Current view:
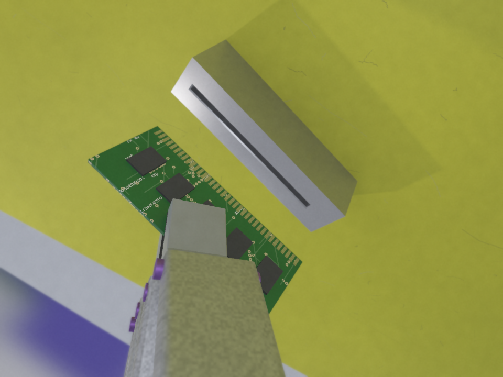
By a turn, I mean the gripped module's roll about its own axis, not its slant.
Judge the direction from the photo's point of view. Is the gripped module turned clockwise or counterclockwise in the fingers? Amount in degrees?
2.5 deg clockwise

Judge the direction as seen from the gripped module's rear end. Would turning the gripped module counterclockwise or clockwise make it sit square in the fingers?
counterclockwise
